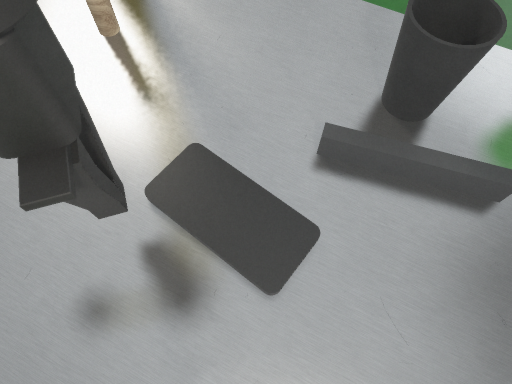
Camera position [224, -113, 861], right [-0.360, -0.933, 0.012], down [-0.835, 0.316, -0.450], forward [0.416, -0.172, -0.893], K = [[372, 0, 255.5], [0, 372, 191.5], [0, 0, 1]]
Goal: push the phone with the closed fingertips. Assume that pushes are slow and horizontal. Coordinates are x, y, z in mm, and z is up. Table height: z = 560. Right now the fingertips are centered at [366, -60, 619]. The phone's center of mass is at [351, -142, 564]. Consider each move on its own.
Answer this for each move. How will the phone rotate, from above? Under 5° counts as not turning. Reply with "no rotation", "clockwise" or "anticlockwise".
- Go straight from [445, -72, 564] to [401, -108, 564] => no rotation
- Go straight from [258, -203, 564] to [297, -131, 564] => clockwise
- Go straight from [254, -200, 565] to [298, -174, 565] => no rotation
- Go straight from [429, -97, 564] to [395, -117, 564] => no rotation
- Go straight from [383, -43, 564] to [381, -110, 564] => clockwise
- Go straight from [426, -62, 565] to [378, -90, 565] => anticlockwise
